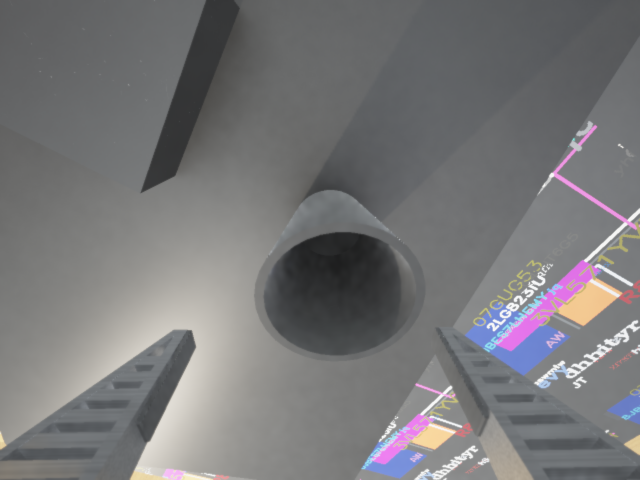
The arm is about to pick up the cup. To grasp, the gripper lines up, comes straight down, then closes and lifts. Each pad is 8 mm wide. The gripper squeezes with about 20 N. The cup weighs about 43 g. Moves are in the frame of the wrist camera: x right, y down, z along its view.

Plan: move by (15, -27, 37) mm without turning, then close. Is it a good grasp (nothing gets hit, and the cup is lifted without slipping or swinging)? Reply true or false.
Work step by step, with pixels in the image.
Open fingertips: (259, 254) and (431, 254)
Their height above the table: 40 mm
Way in: clear.
The fingers overlap it by 34 mm from their tips.
Width at the pads: 62 mm
Once gripped, the pads press on it about 10° from head-on.
Weight: about 43 g
Center of mass: (333, 252), 3 mm horizontally from the middle of where it's gripped
The pads can hold that.
Answer: true

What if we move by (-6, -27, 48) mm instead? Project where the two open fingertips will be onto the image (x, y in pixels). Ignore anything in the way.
(225, 254) and (384, 253)
